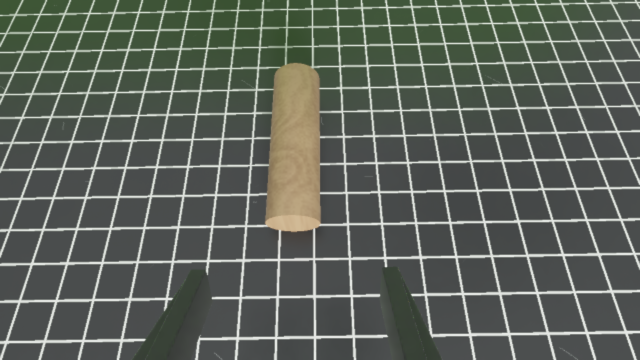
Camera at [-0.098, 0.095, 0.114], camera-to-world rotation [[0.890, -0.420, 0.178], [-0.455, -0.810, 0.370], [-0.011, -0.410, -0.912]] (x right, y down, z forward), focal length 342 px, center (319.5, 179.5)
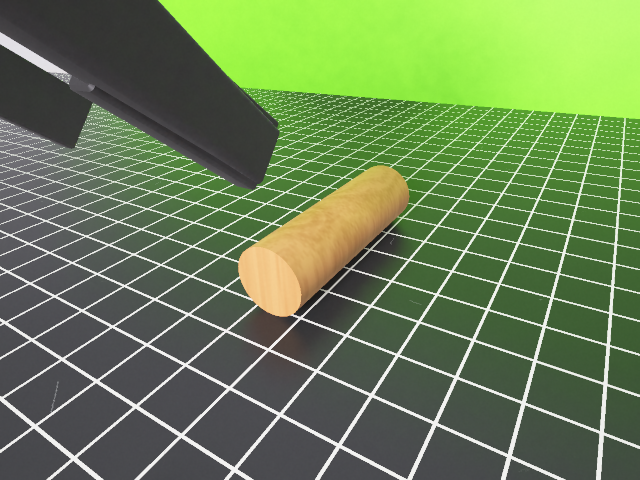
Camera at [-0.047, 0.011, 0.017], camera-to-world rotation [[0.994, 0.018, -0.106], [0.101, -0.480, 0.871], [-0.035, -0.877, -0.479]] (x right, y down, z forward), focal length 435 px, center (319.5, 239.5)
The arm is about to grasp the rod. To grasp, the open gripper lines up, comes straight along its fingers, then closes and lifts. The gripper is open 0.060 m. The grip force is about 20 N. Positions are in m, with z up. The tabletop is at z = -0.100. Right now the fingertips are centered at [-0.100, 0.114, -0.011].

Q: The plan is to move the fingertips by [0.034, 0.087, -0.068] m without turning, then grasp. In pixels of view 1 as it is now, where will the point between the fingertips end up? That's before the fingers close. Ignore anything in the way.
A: [292, 148]

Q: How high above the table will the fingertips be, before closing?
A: 0.022 m

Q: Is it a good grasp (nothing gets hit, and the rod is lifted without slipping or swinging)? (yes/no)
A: yes
